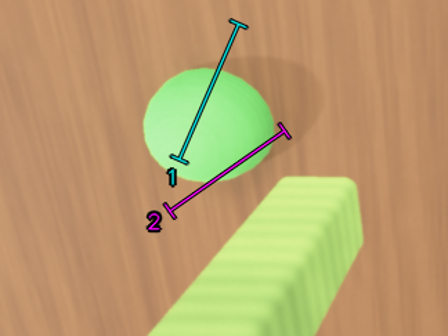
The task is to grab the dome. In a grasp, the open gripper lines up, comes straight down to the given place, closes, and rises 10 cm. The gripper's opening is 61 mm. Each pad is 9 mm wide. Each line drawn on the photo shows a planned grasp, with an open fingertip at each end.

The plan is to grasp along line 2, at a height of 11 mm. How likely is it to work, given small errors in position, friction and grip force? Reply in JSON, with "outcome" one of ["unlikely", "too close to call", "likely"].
{"outcome": "unlikely"}
